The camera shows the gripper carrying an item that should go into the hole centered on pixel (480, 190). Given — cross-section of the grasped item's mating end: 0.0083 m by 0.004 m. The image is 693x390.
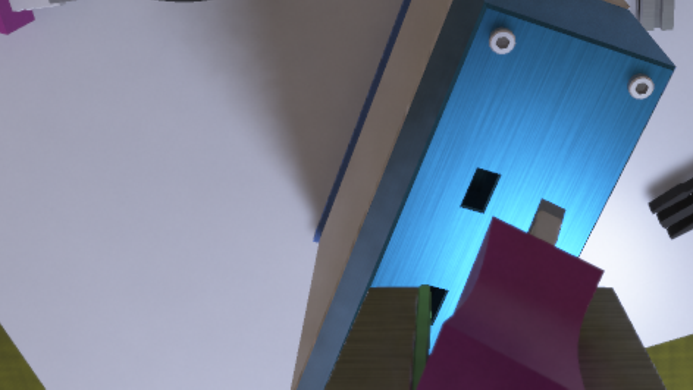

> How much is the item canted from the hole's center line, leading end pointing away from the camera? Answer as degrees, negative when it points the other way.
+12
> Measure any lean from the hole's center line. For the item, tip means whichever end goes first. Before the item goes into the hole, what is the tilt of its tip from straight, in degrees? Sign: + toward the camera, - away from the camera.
-12°
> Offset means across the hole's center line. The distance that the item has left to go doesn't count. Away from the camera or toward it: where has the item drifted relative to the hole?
Toward it
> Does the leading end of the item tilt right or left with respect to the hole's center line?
right
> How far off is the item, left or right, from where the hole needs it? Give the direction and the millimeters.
9.7 mm right
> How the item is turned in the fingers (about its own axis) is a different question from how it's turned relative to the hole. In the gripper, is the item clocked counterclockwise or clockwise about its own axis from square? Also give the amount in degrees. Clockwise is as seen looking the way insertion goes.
clockwise, 20°
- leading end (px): [544, 224]
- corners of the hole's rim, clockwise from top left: [478, 169], [499, 175], [482, 211], [462, 205]
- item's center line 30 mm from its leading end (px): [502, 359]
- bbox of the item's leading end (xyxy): [524, 198, 565, 251]
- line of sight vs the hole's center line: 36°
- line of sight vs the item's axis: 31°
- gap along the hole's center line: 25.3 mm
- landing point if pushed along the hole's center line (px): [520, 137]
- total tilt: 22°
